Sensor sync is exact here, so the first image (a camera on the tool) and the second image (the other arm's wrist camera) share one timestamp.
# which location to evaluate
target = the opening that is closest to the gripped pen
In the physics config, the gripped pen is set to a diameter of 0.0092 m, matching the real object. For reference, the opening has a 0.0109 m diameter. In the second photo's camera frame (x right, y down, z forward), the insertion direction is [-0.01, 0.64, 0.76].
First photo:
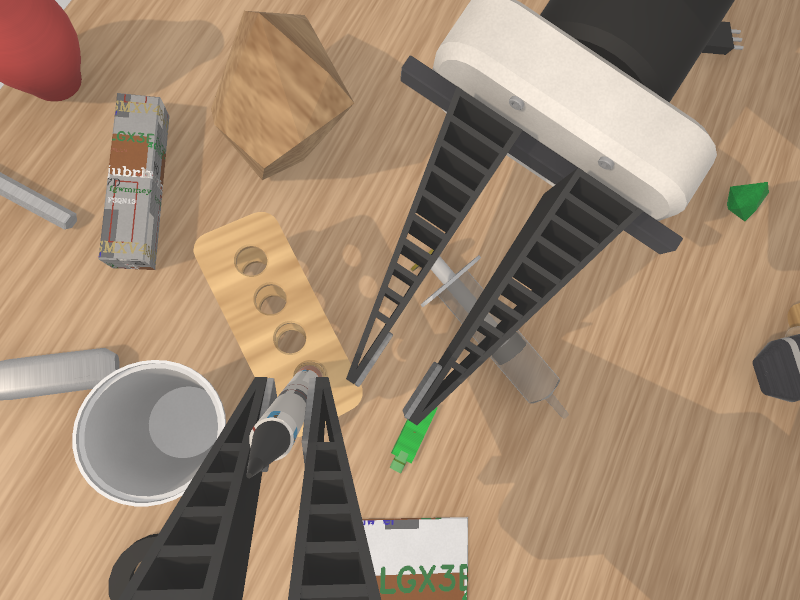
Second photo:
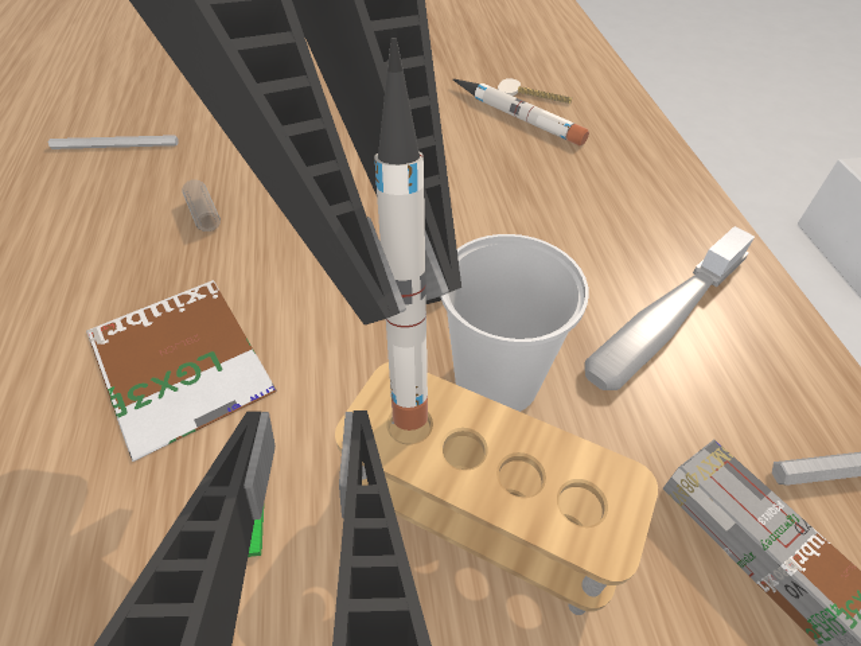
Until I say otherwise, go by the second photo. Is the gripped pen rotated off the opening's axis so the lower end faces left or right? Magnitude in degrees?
right, 1 deg
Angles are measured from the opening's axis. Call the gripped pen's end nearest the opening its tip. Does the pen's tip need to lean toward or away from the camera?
It needs to lean away from the camera.
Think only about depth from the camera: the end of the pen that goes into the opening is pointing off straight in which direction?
Toward the camera
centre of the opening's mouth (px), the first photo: (310, 377)
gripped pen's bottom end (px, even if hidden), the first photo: (309, 378)
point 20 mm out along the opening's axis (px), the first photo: (311, 375)
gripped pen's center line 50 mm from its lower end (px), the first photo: (286, 414)
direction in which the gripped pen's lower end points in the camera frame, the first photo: [-0.07, -0.03, 1.00]
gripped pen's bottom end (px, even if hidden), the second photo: (410, 419)
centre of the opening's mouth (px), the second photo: (409, 423)
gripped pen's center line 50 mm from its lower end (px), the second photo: (403, 251)
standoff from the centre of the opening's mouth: 1 mm
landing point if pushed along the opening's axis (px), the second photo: (410, 421)
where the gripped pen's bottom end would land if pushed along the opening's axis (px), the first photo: (309, 378)
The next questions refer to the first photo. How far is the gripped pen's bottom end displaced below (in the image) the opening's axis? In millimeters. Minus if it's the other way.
0
